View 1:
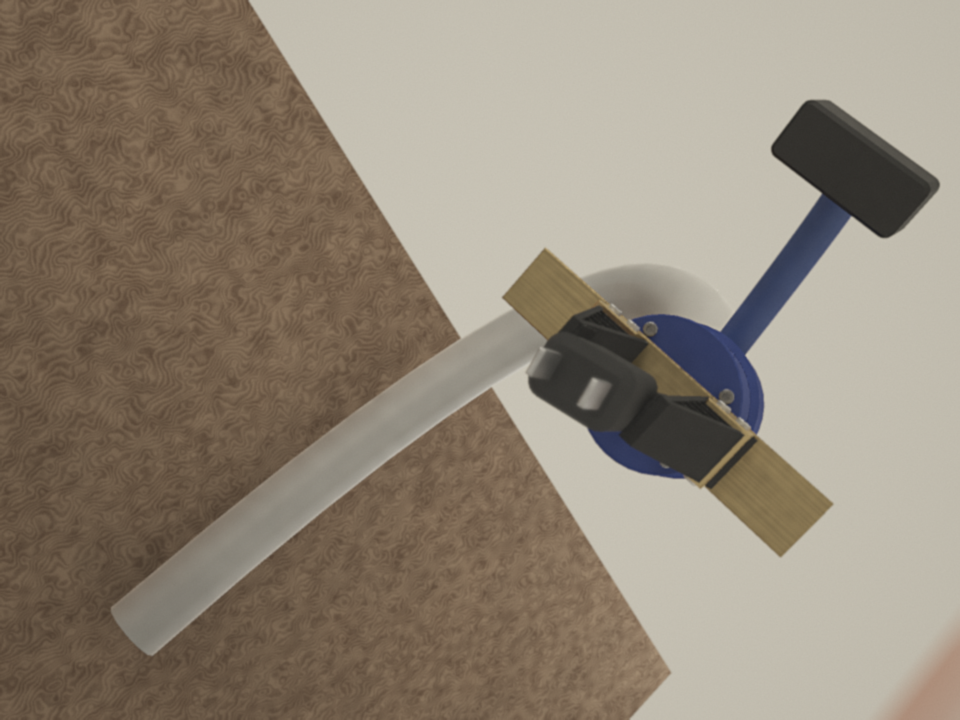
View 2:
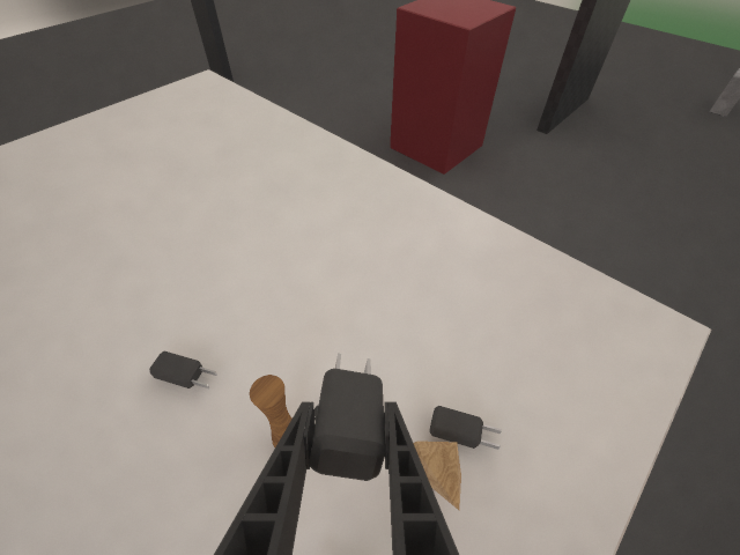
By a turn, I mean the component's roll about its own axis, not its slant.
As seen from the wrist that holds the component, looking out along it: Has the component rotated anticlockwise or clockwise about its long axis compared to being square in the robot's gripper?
Clockwise
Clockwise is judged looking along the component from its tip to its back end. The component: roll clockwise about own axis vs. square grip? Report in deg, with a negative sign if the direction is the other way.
-12.0
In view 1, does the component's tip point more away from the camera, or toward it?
Toward
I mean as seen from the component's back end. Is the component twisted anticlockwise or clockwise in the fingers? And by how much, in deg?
Clockwise, 12.0°
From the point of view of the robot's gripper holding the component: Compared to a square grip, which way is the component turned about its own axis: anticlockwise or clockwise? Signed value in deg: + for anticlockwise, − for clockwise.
-12.0
